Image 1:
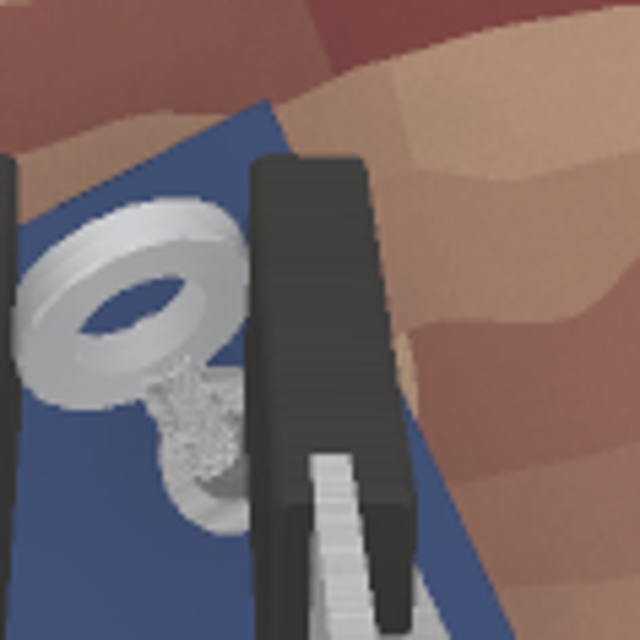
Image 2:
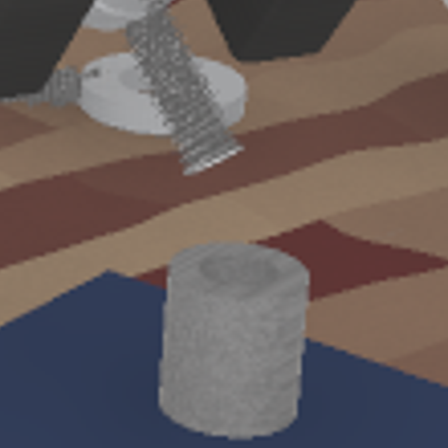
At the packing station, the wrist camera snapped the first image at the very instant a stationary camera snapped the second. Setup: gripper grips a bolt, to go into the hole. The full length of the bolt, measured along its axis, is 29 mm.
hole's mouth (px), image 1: [228, 455]
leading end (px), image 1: [208, 444]
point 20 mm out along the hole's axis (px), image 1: [240, 494]
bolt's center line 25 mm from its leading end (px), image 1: [115, 274]
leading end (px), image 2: [214, 162]
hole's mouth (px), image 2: [238, 270]
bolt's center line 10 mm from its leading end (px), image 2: [156, 42]
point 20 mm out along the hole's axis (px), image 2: [259, 22]
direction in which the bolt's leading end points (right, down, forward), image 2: [0.43, 0.90, -0.03]
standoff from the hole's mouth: 0.0084 m
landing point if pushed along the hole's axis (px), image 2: [206, 265]
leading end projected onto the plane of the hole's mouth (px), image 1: [205, 430]
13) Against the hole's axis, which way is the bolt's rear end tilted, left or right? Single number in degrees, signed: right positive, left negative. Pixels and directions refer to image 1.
-16
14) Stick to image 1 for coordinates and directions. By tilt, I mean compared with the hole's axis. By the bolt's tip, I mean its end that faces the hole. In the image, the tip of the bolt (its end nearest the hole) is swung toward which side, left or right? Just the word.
right
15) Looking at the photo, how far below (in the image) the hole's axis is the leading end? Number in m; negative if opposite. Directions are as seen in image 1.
-0.0017
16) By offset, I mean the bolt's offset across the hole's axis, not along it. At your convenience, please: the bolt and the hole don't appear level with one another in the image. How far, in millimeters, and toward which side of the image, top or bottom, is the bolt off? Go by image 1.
Toward the top, 1.7 mm
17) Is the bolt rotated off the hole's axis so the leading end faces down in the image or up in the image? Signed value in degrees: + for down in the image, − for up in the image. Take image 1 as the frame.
30
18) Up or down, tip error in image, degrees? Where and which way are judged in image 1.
Down 30°
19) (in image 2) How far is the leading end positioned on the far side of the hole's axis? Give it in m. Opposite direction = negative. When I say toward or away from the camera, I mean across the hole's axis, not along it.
0.0005
